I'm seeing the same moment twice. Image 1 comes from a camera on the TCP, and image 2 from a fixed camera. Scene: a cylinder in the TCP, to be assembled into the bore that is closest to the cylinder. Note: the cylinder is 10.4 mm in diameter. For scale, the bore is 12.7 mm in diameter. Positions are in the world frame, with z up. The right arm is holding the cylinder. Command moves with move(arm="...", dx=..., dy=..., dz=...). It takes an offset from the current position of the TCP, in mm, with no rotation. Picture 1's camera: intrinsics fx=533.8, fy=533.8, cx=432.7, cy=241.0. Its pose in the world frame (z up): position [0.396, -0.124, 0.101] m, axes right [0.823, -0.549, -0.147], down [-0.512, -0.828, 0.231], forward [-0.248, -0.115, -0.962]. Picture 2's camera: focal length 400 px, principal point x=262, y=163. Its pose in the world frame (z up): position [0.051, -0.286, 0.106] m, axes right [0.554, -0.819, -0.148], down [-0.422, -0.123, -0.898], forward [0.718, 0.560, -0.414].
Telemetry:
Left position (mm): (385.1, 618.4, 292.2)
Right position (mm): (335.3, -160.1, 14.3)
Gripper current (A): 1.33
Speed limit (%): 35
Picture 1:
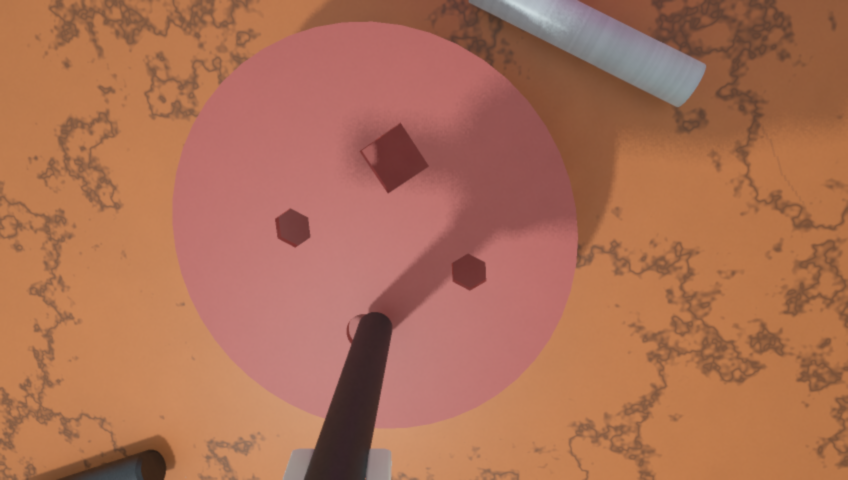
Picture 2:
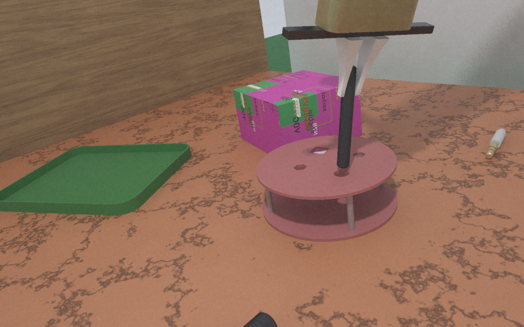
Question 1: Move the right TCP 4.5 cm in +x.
move(arm="right", dx=45.0, dy=0.0, dz=0.0)
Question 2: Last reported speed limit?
35%
